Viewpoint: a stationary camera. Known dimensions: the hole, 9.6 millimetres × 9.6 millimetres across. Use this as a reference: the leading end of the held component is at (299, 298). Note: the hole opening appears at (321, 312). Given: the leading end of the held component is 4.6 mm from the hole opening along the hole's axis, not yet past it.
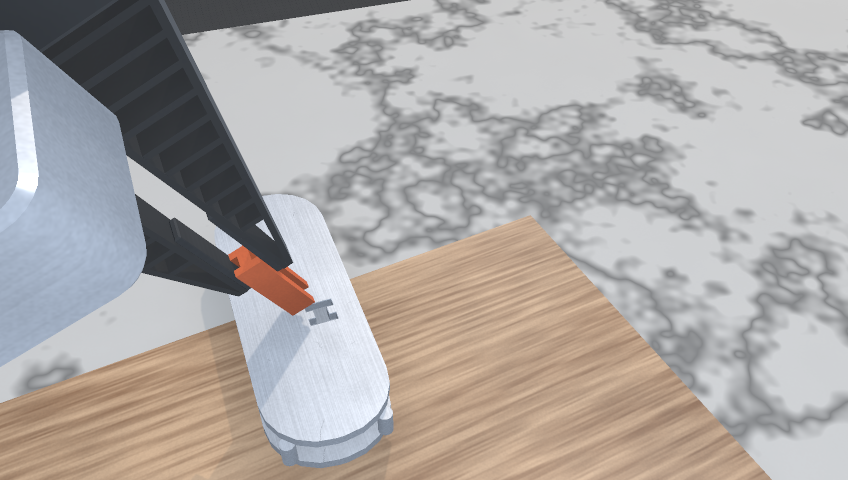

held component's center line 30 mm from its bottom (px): (253, 264)
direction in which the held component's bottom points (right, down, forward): [0.35, 0.42, 0.84]
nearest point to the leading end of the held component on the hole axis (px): (319, 303)
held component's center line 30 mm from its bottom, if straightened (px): (289, 235)
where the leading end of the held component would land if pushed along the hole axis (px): (301, 307)
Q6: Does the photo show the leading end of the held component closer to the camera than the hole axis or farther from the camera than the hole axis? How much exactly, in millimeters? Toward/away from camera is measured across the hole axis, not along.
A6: farther, 3.6 mm
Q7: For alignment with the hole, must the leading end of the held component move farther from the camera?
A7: no
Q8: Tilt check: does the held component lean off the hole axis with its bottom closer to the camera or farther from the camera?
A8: farther
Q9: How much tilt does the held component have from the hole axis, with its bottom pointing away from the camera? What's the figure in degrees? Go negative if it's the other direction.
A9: 15
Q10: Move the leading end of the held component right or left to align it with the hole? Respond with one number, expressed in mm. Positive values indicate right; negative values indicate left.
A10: 6.5
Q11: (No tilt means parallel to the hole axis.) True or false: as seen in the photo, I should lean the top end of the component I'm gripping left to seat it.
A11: False
